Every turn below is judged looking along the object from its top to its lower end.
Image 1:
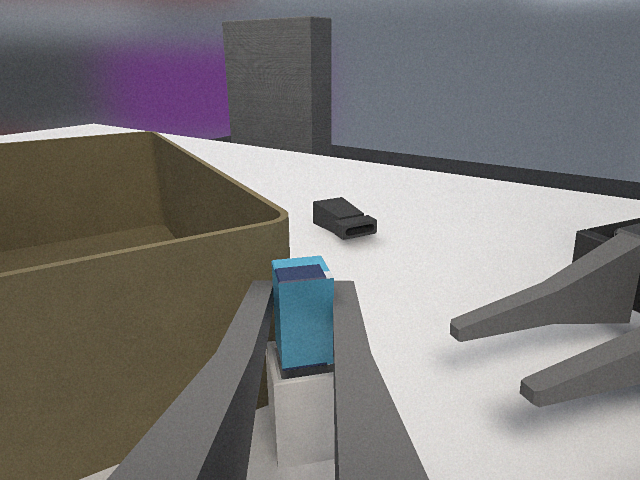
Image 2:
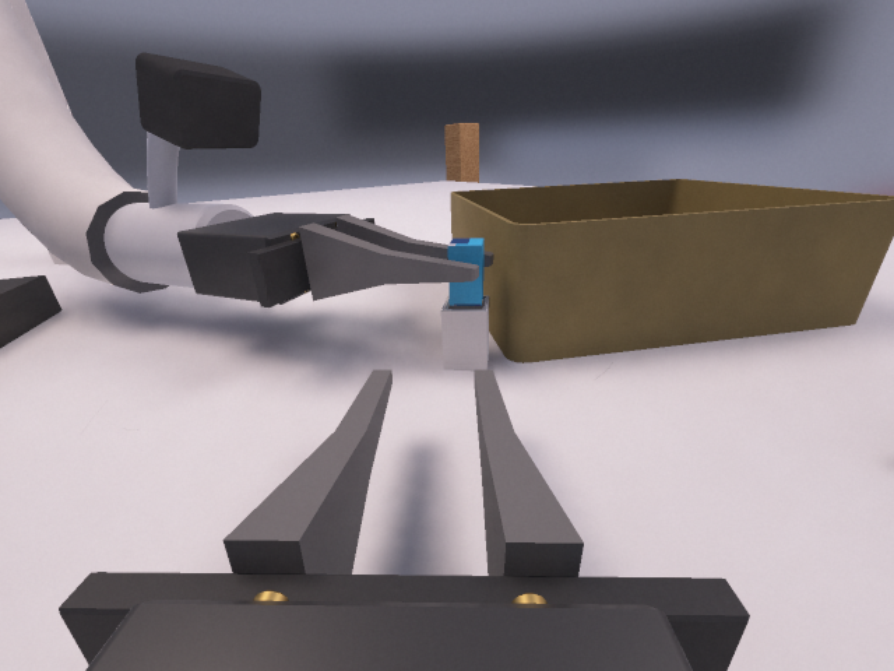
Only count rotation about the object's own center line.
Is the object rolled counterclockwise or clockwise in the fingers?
counterclockwise
